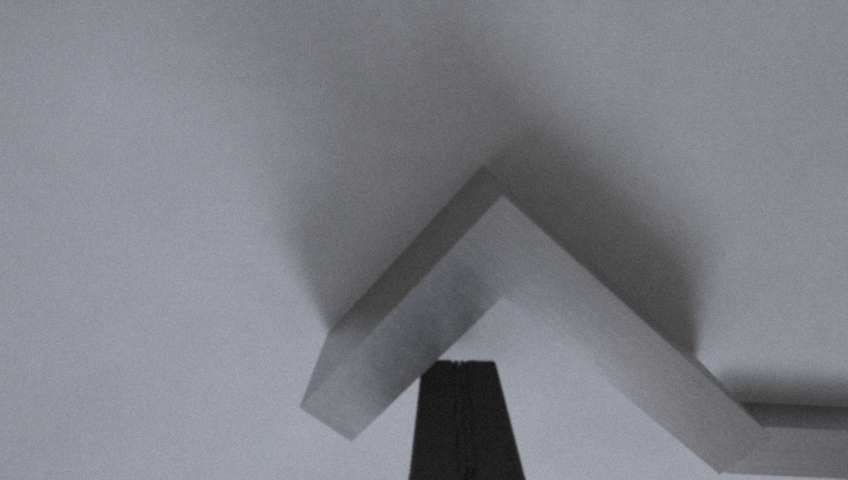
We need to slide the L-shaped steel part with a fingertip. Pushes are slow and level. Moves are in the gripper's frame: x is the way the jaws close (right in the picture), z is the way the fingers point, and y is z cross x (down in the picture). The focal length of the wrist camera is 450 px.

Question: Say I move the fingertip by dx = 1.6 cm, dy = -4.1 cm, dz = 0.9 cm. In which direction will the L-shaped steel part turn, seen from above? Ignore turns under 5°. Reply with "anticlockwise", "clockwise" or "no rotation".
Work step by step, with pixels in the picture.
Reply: The push goes from (456, 387) to (535, 233).
In the picture, it goes mostly up.
The center of mass is at (525, 316).
The push's line passes left of the center of mass.
Pushing up, left of the center of mass, turns it clockwise.
Answer: clockwise
